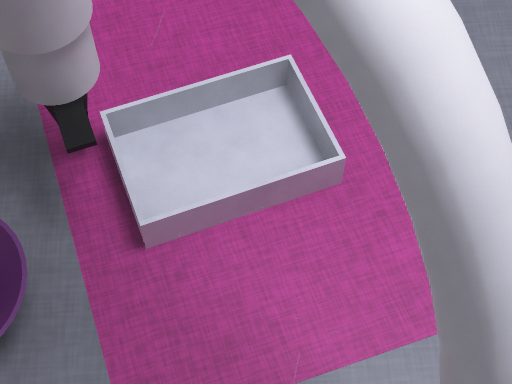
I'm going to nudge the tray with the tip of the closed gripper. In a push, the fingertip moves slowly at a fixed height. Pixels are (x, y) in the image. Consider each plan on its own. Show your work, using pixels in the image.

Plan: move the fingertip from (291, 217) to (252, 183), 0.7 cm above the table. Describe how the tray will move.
Center of mass: (221, 152)
The line of the push goes through the center of mass.
That leaves almost no lever to turn it.
Answer: It slides along with almost no turn.

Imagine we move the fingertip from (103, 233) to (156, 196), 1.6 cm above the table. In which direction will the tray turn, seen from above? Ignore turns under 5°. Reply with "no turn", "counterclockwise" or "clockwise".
Center of mass: (221, 152)
The line of the push goes through the center of mass.
That leaves almost no lever to turn it.
Answer: no turn

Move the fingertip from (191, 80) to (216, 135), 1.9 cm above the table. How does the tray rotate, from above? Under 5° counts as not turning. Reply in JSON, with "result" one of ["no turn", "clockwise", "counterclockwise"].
Center of mass: (221, 152)
The line of the push goes through the center of mass.
That leaves almost no lever to turn it.
Answer: {"result": "no turn"}

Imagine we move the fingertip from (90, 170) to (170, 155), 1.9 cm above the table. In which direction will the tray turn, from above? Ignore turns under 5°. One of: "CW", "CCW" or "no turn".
Center of mass: (221, 152)
Looking along the push, its line passes 0.1 cm left of the center of mass.
That leaves almost no lever to turn it.
Answer: no turn

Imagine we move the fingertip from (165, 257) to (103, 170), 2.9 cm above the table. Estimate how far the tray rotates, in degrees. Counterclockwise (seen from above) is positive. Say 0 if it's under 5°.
Center of mass: (221, 152)
Looking along the push, its line passes 9.1 cm left of the center of mass.
Pushing on the left turns it clockwise.
Answer: -30

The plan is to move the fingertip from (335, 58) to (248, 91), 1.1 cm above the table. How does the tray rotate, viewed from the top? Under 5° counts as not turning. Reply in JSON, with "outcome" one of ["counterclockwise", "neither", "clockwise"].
Center of mass: (221, 152)
Looking along the push, its line passes 4.9 cm right of the center of mass.
Pushing on the right turns it counterclockwise.
Answer: {"outcome": "counterclockwise"}
